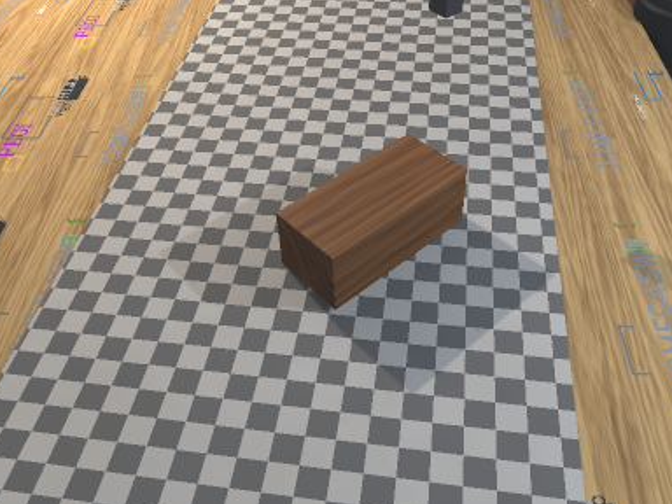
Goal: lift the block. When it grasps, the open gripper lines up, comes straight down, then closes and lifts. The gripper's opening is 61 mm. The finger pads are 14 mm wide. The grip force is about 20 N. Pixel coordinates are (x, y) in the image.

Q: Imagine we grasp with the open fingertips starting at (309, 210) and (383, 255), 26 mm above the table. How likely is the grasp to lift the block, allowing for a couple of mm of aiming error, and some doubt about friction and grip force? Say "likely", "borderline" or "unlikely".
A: likely
